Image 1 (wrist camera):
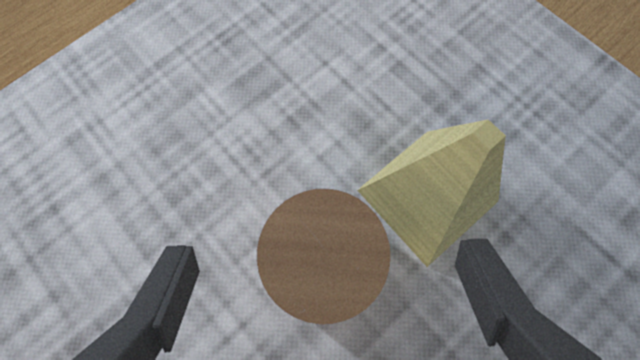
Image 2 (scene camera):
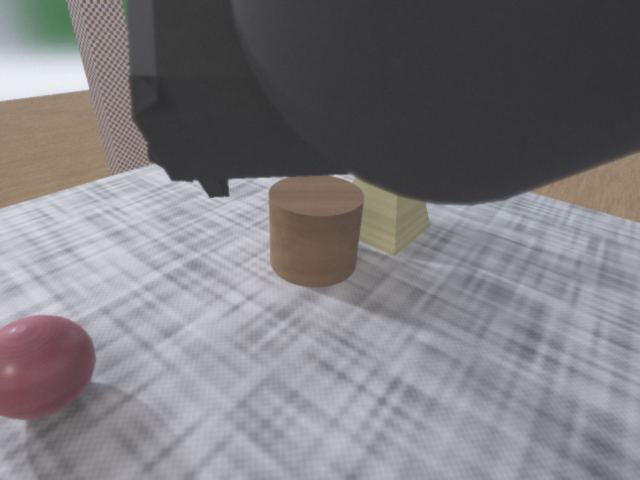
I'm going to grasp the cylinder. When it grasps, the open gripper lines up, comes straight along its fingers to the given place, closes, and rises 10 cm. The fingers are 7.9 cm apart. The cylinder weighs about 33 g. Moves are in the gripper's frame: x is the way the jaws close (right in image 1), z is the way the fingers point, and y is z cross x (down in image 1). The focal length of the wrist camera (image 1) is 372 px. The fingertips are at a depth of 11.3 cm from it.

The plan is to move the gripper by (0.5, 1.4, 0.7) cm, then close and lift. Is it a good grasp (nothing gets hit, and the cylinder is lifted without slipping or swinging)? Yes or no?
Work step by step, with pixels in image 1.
Open fingertips: (226, 272) and (459, 267)
Their height above the table: 2.9 cm
Way in: clear.
The fingers overlap it by 1.8 cm from their tips.
Width at the pads: 4.3 cm
Once gripped, the pads press on it about 5° from head-on.
Weight: about 33 g
Center of mass: (323, 258)
The pads can hold that.
Answer: Yes

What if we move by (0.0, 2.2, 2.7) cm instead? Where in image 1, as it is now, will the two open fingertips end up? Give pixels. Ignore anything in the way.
(226, 249) and (426, 245)

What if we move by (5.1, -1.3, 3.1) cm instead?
(358, 165) and (582, 160)
